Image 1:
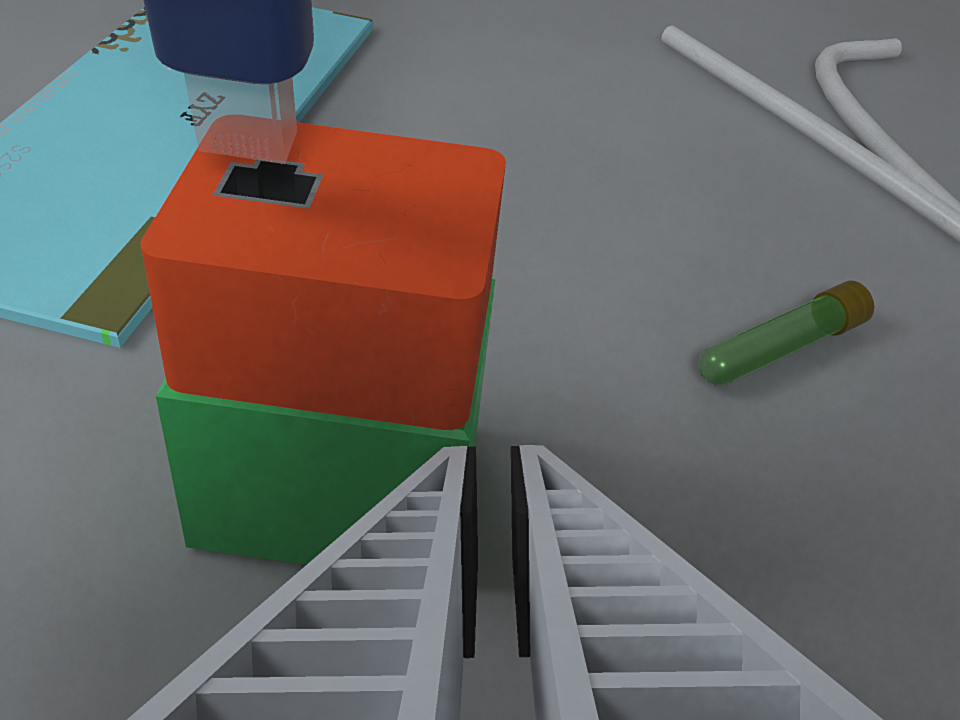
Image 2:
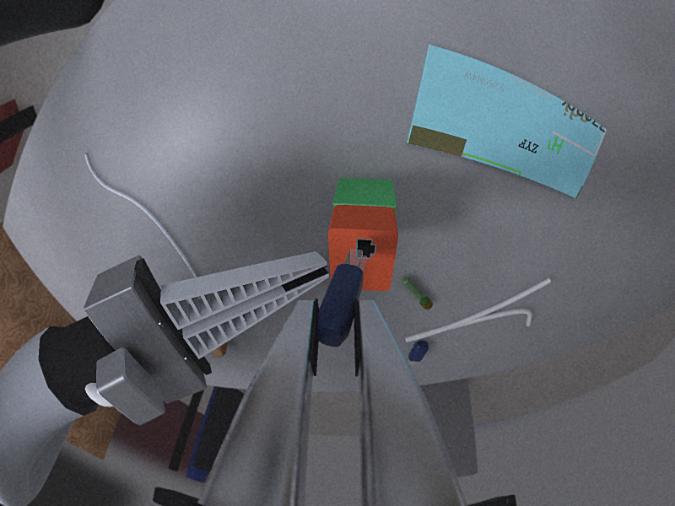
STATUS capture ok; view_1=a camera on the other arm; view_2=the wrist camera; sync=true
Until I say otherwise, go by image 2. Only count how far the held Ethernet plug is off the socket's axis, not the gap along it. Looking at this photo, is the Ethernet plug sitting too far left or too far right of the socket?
It's sitting too far left.
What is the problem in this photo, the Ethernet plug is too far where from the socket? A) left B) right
A
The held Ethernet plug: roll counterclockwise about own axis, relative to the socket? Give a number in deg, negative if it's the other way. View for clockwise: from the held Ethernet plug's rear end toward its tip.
0
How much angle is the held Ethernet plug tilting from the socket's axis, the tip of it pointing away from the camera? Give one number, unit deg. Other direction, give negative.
-1
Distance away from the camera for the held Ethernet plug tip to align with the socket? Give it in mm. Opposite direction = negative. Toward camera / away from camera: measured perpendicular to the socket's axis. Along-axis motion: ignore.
1
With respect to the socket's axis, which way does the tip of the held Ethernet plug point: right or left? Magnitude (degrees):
Right, 9 degrees
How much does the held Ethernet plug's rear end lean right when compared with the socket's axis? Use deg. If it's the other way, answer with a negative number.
-9
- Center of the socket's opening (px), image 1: (269, 185)
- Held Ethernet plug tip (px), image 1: (248, 142)
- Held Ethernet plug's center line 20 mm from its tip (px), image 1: (230, 11)
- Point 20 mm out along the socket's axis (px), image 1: (259, 55)
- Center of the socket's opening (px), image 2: (364, 248)
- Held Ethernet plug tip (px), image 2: (356, 257)
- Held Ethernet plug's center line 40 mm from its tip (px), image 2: (335, 319)
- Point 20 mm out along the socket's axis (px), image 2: (362, 274)
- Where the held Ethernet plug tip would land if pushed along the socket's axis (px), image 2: (357, 246)
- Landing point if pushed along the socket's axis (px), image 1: (253, 198)
